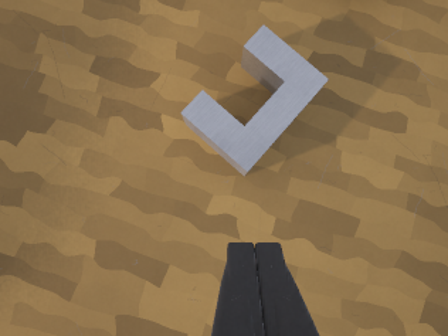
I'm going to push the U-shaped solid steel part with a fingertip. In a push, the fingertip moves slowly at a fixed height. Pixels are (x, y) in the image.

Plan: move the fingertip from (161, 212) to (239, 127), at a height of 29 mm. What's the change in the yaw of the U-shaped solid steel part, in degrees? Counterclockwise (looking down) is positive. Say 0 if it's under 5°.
0
